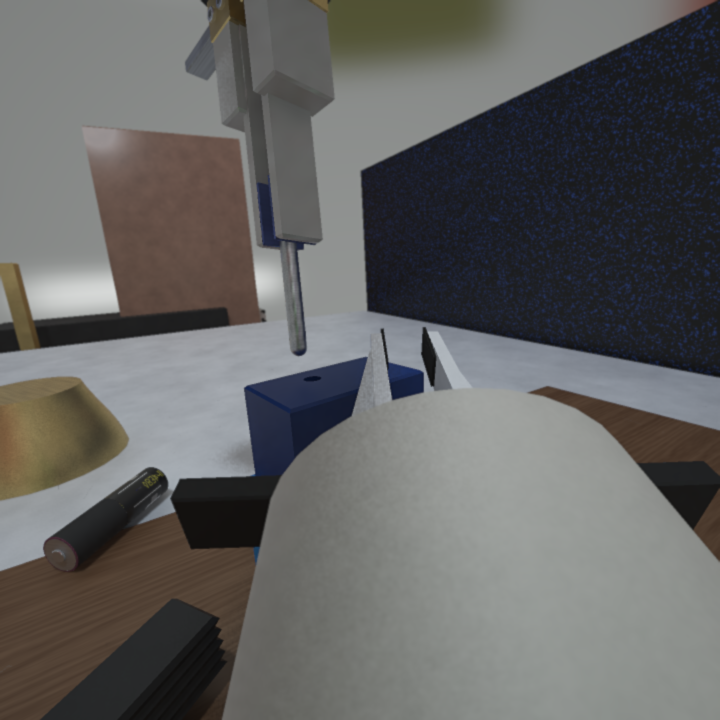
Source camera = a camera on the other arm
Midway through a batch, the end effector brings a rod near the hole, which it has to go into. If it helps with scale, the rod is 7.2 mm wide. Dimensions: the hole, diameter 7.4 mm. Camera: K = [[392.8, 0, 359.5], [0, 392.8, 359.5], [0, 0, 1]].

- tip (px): (299, 356)
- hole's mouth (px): (312, 378)
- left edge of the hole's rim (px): (303, 379)
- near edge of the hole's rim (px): (312, 381)
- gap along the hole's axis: 8 mm
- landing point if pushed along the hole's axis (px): (301, 374)
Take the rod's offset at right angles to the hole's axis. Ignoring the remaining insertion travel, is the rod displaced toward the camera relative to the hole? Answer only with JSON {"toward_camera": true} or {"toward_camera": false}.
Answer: {"toward_camera": false}
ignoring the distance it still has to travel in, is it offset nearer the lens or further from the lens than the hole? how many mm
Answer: further from the lens, 7 mm
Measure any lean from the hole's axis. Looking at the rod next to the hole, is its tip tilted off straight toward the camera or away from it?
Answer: Its tip is tilted off toward the camera.
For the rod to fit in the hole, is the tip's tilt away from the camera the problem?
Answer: No
